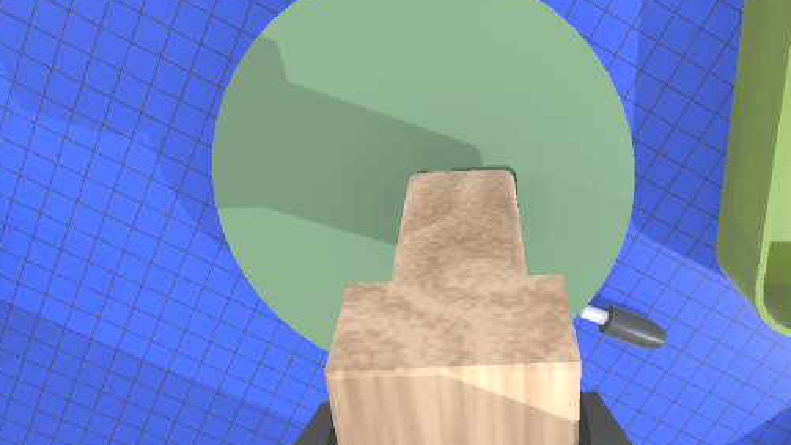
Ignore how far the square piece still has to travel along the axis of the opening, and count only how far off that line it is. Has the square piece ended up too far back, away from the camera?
No

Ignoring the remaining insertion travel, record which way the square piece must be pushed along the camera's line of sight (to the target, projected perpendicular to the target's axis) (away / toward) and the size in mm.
Away, 2.3 mm

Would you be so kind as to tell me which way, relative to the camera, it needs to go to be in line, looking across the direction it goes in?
Away from the camera

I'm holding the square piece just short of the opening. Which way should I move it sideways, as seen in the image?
Right.

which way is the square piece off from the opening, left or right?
left

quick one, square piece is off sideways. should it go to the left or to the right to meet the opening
to the right

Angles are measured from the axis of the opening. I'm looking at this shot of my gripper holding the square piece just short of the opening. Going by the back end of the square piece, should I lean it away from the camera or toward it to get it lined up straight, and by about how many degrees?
Toward the camera, 9°

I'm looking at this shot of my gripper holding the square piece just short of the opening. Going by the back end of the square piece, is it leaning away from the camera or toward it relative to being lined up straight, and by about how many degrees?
Away from the camera, 9°

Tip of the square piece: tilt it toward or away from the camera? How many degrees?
Away, 9°
